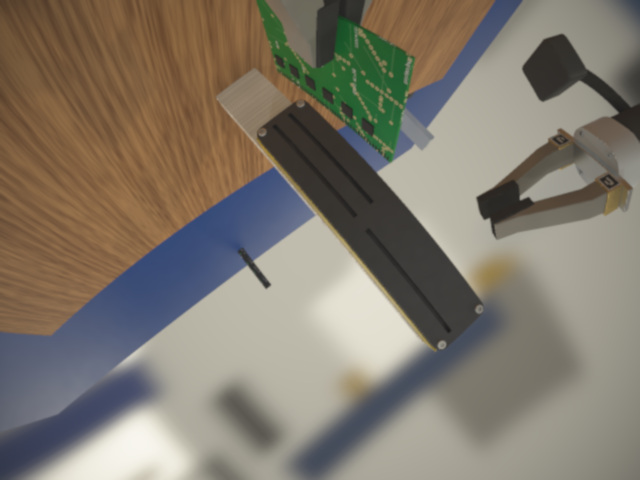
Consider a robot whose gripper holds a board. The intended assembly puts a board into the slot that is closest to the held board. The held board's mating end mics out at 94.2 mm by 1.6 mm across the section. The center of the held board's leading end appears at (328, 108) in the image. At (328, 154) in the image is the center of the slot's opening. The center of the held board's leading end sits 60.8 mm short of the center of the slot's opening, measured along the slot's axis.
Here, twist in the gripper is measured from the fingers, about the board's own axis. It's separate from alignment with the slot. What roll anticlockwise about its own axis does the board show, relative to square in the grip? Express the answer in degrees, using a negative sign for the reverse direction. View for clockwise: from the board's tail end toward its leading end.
+2

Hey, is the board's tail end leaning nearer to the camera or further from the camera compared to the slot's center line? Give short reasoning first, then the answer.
If it were straight, the board would be seen about 32° from end-on
It's seen about 41° from end-on
Its tail end leans 41 - 32 = 9° further from the camera, so its leading end points nearer to the camera
=> further

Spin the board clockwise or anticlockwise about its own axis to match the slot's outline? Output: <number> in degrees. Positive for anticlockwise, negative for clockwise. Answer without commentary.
-1

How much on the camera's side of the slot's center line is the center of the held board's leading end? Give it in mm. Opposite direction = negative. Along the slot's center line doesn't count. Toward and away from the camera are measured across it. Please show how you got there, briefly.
Leading end at (328, 108), slot at (328, 154)
Gap along the axis ≈ 60.8 mm
Pushed straight in, it lands at (331, 151)
Its miss has a component of 2.7 px further from the camera
Scale that way ≈ 1.23 px/mm
Offset = 2.7 / 1.23 = 2.2 mm
=> -2.2

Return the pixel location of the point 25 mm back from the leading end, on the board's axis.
(324, 76)

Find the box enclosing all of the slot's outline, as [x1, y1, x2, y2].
[287, 112, 373, 203]

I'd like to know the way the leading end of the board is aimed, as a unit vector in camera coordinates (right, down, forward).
[0.10, 0.26, 0.96]

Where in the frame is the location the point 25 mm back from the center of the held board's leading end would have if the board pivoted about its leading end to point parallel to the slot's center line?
(325, 81)
